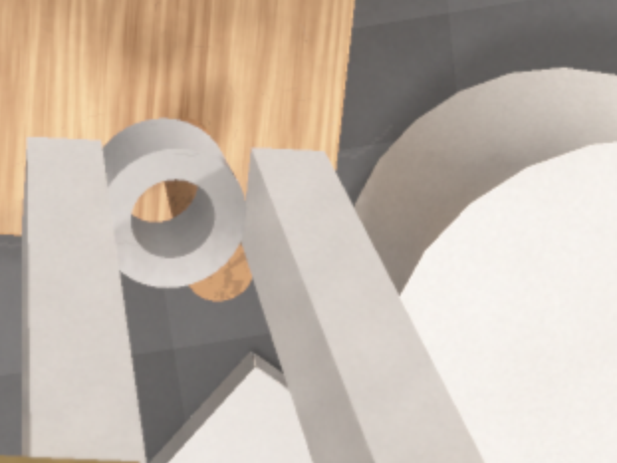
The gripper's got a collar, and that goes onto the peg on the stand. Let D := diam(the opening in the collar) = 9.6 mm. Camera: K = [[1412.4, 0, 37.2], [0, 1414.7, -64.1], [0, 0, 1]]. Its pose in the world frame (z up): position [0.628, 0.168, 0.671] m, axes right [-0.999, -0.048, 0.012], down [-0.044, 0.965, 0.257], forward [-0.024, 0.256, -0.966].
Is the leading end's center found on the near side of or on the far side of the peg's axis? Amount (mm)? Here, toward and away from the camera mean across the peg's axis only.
14.1 mm to the near side
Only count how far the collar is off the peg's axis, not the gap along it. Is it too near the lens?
Yes
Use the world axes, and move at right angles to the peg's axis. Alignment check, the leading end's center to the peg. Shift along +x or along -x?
-x
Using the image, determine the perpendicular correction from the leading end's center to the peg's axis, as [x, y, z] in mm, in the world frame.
[-8.6, 12.1, 0.0]
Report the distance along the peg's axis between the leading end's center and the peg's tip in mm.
2.2 mm
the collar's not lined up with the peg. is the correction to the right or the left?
to the right
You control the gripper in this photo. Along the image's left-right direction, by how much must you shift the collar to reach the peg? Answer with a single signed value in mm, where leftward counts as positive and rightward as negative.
-4.6 mm
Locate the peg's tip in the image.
(219, 270)
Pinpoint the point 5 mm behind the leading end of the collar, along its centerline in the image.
(165, 202)
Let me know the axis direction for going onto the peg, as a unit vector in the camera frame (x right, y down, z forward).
[-0.01, -0.26, 0.97]
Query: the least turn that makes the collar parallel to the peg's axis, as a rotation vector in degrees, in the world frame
[-1, 5, 0]
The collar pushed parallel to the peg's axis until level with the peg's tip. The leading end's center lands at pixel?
(156, 176)
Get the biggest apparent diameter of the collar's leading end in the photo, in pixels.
142
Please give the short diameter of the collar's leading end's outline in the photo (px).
129
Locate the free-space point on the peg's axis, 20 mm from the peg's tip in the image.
(244, 359)
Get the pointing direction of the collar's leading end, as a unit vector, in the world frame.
[0.08, 0.02, -1.00]
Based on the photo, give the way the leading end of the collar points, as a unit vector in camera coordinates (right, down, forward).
[-0.10, -0.24, 0.96]
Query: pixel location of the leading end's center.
(158, 184)
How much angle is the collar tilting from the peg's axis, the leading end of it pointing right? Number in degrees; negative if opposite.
-5
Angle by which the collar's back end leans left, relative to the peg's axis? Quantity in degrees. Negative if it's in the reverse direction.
-5
